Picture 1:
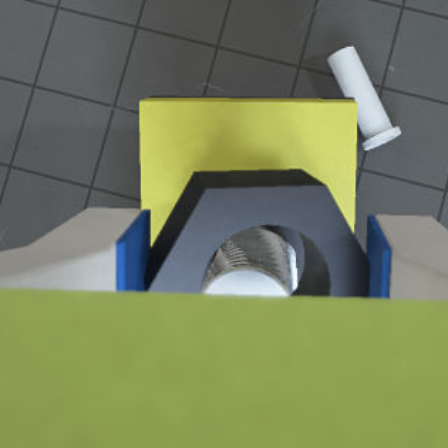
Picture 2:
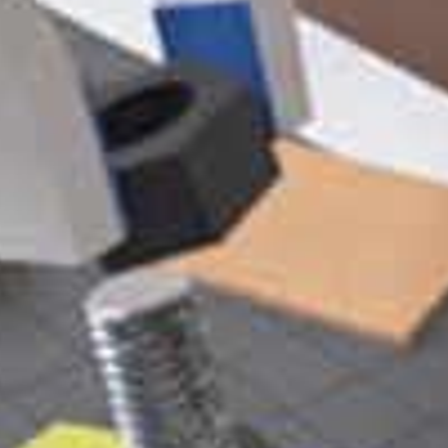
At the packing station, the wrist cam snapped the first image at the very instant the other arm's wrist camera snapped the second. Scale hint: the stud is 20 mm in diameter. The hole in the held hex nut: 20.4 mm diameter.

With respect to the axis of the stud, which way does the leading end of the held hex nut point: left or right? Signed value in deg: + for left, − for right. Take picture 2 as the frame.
-10

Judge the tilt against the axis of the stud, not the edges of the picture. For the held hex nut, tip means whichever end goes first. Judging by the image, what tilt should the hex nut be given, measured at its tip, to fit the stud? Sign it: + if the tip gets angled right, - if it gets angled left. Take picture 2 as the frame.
-10°

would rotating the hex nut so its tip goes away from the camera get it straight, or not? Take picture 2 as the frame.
no
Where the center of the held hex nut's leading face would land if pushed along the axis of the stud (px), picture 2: (199, 298)

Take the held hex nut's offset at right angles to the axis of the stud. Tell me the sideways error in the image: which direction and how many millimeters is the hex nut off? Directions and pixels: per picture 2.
Right, 9.7 mm
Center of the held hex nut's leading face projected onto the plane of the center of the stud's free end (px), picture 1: (252, 239)
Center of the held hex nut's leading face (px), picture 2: (176, 207)
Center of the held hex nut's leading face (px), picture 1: (247, 260)
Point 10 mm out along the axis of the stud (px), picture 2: (122, 235)

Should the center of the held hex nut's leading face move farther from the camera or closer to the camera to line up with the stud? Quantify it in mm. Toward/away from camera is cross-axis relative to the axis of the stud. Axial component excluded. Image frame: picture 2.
11.8 mm farther
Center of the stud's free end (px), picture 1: (245, 314)
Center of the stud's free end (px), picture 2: (137, 288)
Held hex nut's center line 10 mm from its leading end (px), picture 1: (258, 276)
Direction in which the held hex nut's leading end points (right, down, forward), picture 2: [0.37, 0.75, 0.55]
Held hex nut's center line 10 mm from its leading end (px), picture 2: (152, 155)

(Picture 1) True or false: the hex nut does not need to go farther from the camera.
False
